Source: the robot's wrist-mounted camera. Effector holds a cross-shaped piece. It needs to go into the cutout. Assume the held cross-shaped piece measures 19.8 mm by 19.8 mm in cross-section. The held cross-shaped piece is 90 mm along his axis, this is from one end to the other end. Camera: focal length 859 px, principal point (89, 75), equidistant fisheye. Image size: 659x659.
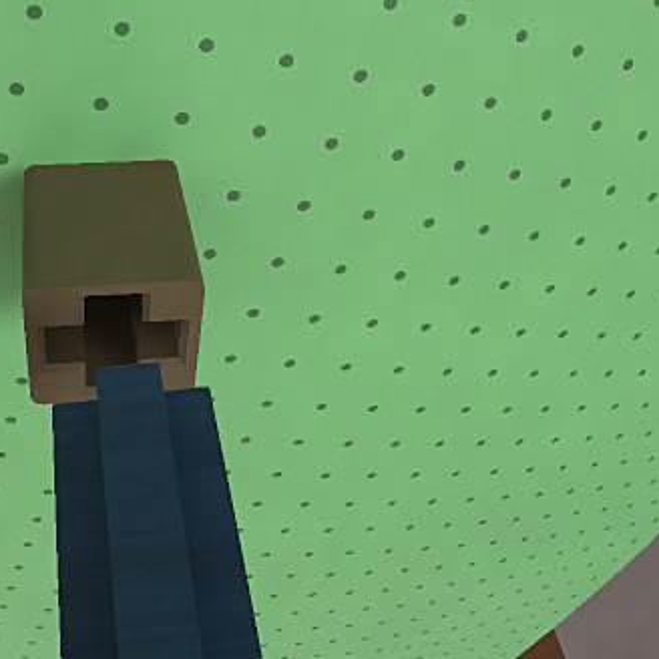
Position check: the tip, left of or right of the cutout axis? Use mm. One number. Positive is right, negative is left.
2
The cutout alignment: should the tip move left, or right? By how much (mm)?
Left, 2 mm
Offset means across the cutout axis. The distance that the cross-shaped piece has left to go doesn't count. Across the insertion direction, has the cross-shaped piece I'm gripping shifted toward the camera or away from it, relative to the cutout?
It has shifted toward the camera.
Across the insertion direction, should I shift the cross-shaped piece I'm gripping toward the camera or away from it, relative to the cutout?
I should shift it away from the camera.
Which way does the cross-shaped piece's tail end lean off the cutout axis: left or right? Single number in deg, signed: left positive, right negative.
0
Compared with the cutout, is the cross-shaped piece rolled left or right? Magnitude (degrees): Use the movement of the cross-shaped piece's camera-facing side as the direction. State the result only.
Left, 5 deg
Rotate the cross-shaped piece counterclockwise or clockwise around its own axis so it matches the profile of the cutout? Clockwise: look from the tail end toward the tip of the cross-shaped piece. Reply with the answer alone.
Clockwise
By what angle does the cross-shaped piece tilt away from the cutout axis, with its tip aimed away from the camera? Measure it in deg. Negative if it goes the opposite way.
0
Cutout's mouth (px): (113, 347)
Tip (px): (132, 408)
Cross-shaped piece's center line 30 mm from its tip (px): (156, 617)
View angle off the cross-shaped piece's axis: 52 deg
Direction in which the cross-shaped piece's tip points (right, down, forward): [-0.05, -0.49, 0.87]
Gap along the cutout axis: 19 mm
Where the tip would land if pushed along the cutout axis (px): (120, 307)
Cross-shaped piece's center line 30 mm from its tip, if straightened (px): (156, 617)
